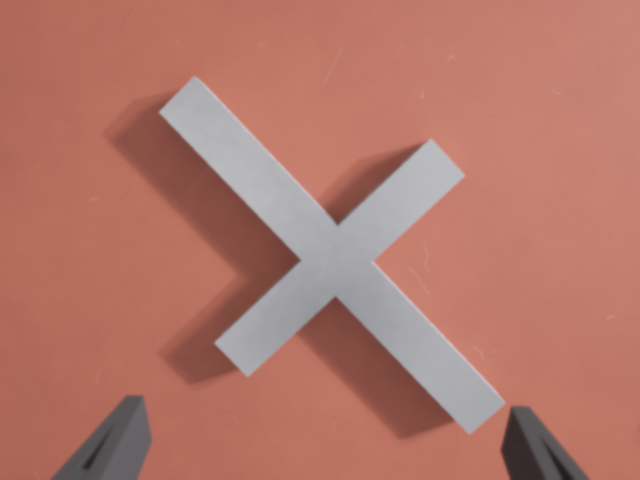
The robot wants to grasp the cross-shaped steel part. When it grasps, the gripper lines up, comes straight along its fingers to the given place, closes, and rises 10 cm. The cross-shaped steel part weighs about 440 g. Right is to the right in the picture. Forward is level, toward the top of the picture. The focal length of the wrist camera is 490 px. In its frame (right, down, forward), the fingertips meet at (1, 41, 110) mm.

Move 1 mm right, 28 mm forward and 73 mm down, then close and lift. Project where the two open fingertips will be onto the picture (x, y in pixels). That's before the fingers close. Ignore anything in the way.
(221, 253) and (440, 258)

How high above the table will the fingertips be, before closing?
11 mm

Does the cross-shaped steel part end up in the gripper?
No

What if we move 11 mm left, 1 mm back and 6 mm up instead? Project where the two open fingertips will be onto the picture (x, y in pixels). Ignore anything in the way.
(86, 436) and (462, 447)

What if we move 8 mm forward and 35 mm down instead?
(191, 335) and (463, 342)

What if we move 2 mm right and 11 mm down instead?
(170, 398) and (496, 407)

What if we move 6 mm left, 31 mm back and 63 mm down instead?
(199, 418) and (423, 424)
